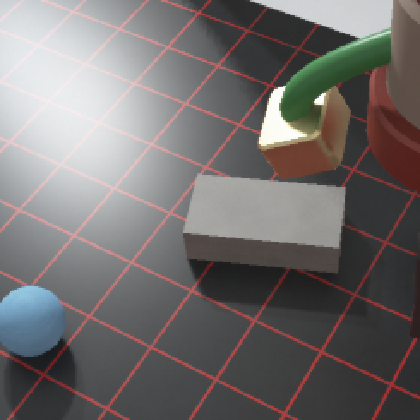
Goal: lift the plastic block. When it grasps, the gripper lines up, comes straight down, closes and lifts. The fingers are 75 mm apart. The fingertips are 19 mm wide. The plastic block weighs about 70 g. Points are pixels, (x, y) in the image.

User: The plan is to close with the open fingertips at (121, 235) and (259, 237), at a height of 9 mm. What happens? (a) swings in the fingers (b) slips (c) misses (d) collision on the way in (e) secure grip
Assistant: d
